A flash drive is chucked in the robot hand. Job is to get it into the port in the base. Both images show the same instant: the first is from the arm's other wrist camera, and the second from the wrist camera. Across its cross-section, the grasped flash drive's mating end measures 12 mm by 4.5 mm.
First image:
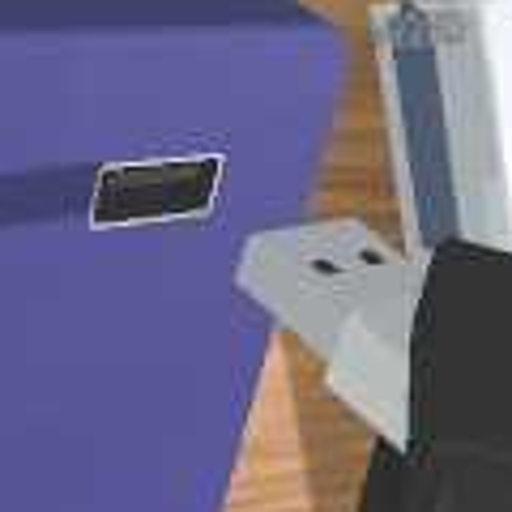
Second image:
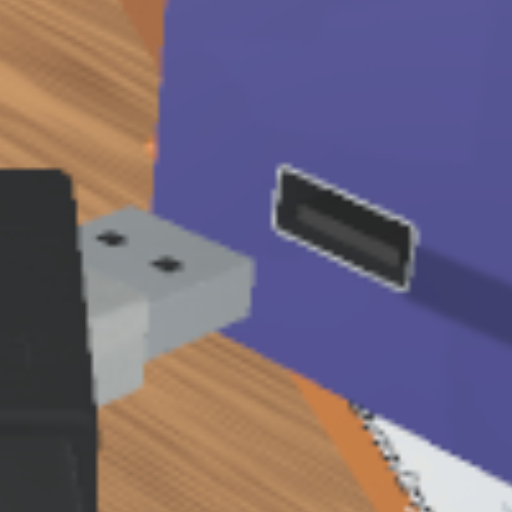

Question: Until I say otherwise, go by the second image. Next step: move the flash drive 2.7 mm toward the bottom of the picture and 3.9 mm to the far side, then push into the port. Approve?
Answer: No. That move goes the wrong way. Tilt the flash drive's tail end 2 degrees toward the bottom of the picture and 3 degrees to the far side, pivoting on its leading end. Move the flash drive 2.7 mm toward the bottom of the picture and 3.9 mm to the near side. Then push it straight in.
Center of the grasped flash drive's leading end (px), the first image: (294, 247)
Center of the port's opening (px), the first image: (157, 190)
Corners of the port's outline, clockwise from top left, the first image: (102, 169), (220, 157), (207, 209), (90, 225)
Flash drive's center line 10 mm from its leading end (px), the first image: (376, 315)
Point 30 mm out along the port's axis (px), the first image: (412, 380)
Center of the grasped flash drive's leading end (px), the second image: (190, 259)
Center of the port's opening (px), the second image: (342, 227)
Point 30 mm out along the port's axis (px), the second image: (54, 369)
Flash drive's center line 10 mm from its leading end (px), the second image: (94, 298)
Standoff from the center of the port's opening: 11.5 mm
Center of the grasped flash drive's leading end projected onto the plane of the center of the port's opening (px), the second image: (292, 211)
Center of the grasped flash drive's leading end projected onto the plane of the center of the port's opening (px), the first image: (202, 179)
